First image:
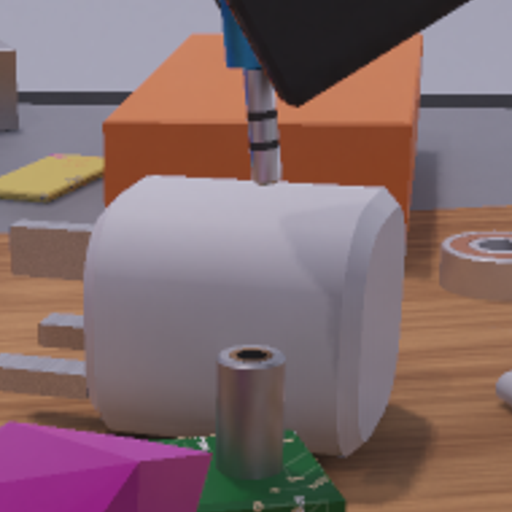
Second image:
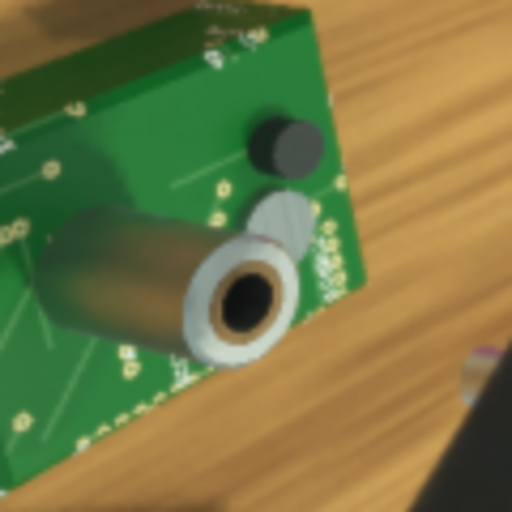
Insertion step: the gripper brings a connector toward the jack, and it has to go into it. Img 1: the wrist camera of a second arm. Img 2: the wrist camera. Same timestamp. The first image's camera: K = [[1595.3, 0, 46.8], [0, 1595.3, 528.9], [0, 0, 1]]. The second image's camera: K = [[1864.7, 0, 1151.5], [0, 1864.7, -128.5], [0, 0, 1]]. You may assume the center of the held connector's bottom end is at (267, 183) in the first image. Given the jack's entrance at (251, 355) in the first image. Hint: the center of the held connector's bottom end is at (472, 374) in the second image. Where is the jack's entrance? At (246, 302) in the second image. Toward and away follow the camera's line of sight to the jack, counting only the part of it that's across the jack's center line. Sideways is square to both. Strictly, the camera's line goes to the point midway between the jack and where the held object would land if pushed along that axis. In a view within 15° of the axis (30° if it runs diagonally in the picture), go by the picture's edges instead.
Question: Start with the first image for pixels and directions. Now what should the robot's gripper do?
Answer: Swing the connector's rear end 6° to the right, pivoting on its tip. Shift the connector 1 mm to the left and 1 mm toward the viewer. Then guide it straight in.
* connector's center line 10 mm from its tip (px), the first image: (260, 97)
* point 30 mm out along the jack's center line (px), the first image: (256, 110)
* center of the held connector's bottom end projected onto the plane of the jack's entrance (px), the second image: (226, 316)
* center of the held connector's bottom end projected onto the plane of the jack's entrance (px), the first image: (263, 353)
